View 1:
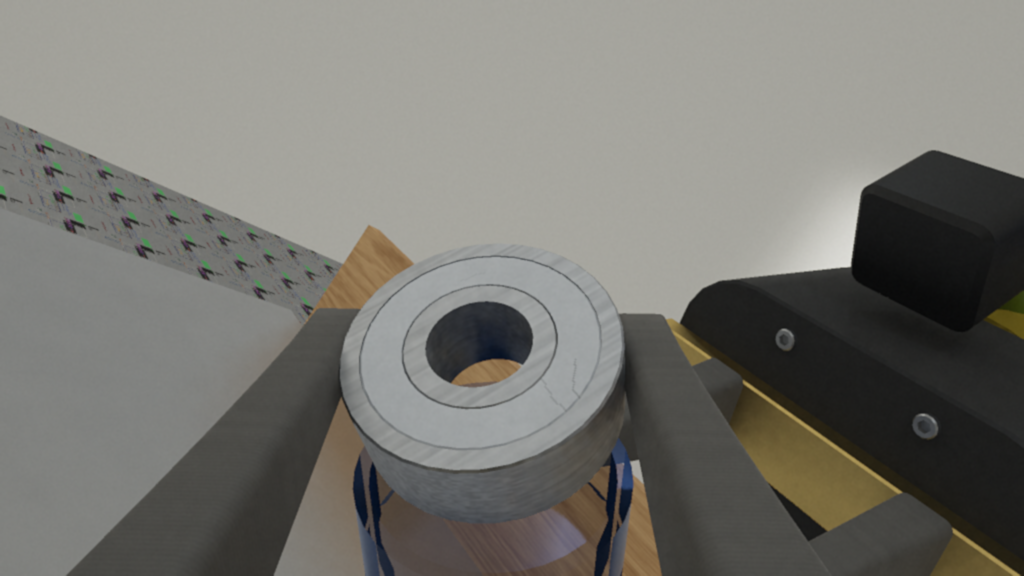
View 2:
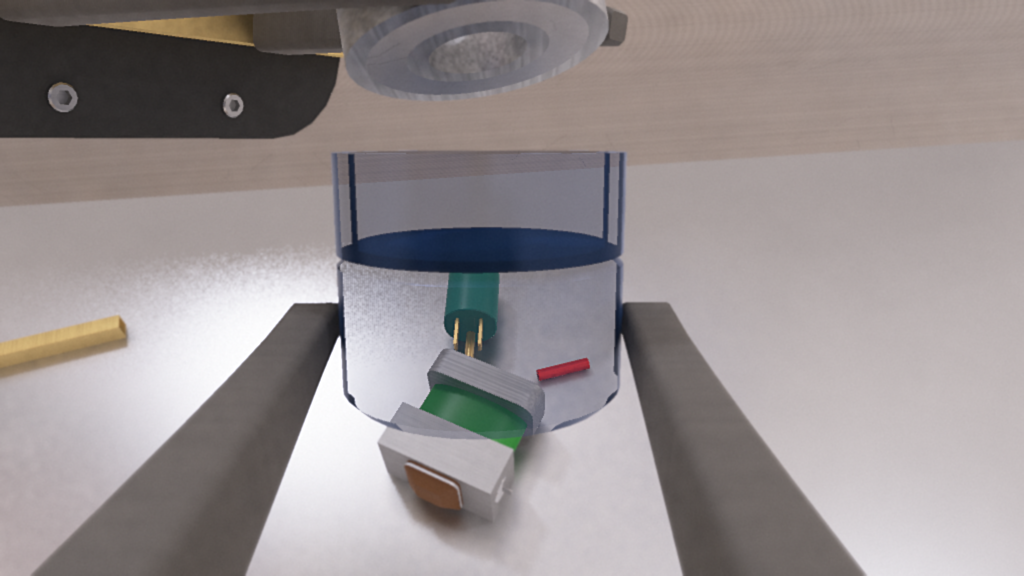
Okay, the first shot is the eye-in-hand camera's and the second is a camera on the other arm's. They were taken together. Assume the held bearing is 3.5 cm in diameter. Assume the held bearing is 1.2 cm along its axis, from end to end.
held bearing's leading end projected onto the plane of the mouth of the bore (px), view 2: (479, 151)
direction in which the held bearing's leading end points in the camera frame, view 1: [0.12, 0.67, 0.73]
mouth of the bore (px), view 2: (479, 151)
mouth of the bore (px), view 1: (493, 468)
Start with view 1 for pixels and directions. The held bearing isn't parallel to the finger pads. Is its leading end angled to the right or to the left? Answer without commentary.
right
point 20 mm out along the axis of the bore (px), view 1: (492, 355)
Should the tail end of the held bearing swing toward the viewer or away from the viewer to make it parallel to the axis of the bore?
away
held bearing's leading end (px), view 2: (478, 53)
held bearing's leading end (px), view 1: (493, 399)
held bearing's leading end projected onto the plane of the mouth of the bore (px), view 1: (493, 468)
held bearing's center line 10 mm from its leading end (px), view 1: (481, 353)
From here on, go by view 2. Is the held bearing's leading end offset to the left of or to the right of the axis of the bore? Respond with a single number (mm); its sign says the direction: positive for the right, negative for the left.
0
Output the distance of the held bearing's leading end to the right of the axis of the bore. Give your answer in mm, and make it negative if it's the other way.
0
